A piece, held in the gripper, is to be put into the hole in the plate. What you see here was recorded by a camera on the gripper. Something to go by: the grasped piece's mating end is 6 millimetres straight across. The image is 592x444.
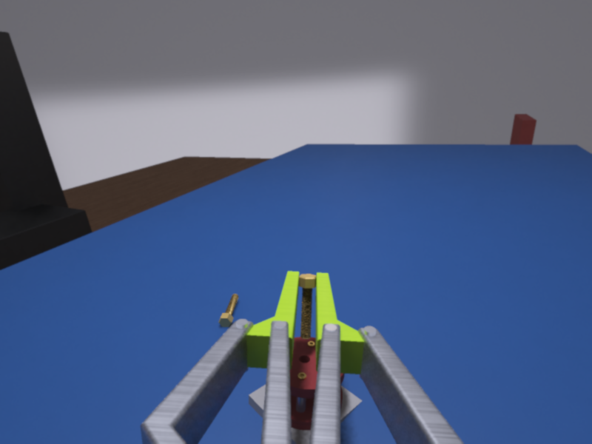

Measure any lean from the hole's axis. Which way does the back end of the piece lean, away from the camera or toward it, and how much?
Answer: Away from the camera, 12.4 degrees.

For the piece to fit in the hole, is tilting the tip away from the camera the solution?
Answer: Yes

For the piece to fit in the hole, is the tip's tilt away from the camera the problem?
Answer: No

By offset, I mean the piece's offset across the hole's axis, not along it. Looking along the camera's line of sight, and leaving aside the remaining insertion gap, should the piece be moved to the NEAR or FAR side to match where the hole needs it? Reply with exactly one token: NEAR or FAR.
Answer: NEAR

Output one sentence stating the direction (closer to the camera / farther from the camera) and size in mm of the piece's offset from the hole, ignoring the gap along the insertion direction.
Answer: The piece is 5.0 mm farther from the camera.

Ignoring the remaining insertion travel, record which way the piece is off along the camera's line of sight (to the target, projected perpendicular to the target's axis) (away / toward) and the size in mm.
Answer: Away, 5.0 mm
